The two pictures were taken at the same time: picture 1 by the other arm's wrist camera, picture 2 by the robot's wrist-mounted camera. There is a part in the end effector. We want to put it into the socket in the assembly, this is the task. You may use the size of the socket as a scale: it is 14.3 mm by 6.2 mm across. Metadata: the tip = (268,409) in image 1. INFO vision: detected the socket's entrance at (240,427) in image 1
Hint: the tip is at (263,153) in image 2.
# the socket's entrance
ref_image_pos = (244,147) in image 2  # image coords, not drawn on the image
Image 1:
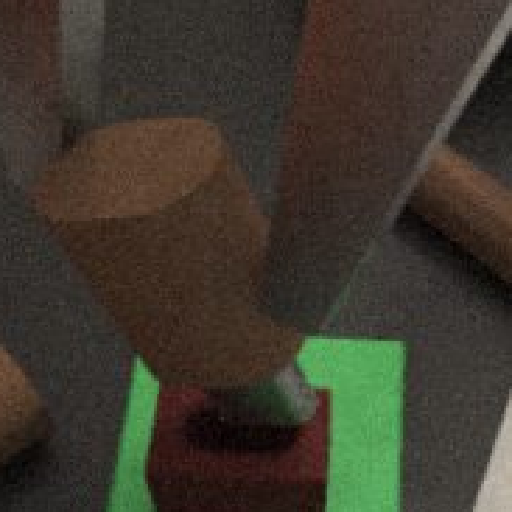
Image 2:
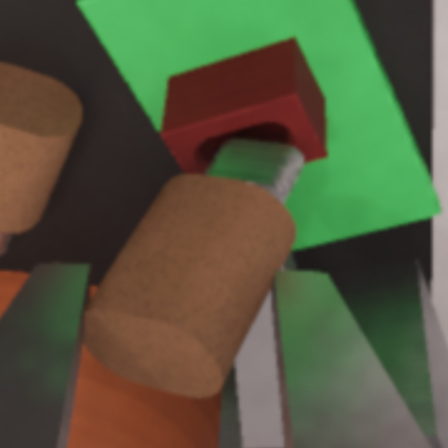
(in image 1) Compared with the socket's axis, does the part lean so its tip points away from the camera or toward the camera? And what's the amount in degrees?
11° toward

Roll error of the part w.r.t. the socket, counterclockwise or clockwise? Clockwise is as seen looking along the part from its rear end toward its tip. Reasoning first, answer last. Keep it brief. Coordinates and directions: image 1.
Across its tip, its midline runs from (224,409) to (315,409)
Matched to the socket, that would run from (222,416) to (317,401)
So it's rolled about 10° clockwise
So: clockwise

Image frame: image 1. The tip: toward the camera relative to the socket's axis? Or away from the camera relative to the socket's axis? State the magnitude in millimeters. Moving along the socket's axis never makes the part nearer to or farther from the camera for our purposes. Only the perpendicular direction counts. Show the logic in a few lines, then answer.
Image 1: tip at (268,409), socket at (240,427)
Image 2: tip at (263,153), socket at (244,147)
Let g be the gap along the axis, d the offset away from image 1's camera, and s the offset to the right in image 1
s ≈ 3.7 mm
In image 1 it looks 1.8 mm out along the axis: 0.51 g + 0.86 d - 0.02 s = 1.8
In image 2 it looks 0.8 mm out along the axis: 0.68 g - 0.59 d - 0.43 s = 0.8
Solving: g = 3.6 mm, d = 0.1 mm
So: 0.1 mm away

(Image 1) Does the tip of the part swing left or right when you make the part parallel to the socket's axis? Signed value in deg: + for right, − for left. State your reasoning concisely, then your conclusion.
Tip at (268,409)
30 mm back along its center line: (160,227)
If it were straight, that would be at (256,247)
The difference has a component of 94.4 px left
At about 10.2 px/mm, that's 94.4 / 10.2 = 9.3 mm
Its rear end leans asin(9.3 / 30) = 18° that way, so its tip points right
So: -18

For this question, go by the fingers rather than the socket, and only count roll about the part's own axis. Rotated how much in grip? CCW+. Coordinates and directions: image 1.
+17°

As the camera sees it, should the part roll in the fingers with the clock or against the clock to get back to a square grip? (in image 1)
with the clock

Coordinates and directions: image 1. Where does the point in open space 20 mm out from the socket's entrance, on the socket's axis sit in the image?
(228,332)

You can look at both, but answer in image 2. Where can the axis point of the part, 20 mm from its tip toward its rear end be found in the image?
(207,251)

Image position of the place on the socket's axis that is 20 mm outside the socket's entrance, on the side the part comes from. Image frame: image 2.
(238,248)

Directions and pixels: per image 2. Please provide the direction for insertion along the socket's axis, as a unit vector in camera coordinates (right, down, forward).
[0.08, -0.67, 0.74]

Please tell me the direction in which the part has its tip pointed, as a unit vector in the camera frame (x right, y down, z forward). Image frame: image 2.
[0.43, -0.63, 0.64]

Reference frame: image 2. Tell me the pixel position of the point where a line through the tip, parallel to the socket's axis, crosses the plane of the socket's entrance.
(264,137)

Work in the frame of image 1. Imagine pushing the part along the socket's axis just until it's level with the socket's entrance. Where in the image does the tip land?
(270,424)
